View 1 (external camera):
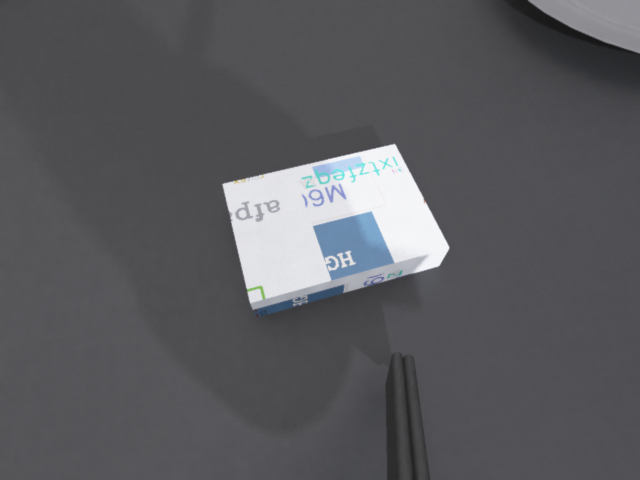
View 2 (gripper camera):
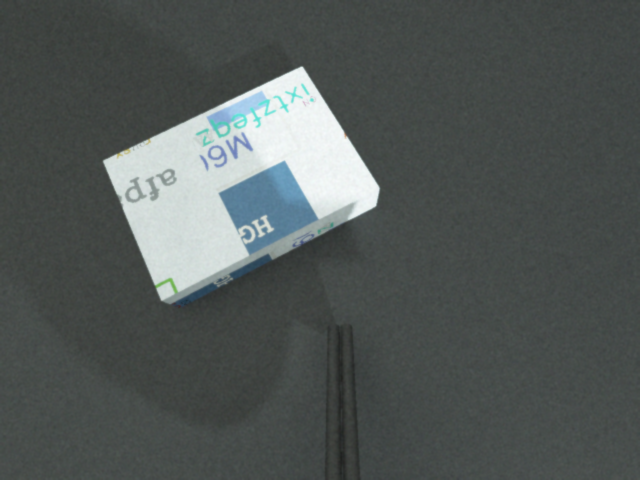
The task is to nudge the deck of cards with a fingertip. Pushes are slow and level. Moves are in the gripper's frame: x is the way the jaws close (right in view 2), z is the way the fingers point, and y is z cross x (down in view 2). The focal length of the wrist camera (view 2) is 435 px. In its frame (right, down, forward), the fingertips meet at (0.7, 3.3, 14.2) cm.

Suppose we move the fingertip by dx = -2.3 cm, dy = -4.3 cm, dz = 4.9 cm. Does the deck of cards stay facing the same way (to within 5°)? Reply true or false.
false

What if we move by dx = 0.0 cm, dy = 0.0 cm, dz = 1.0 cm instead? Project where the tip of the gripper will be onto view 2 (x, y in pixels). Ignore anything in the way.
(339, 319)

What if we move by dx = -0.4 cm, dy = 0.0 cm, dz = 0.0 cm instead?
(329, 340)
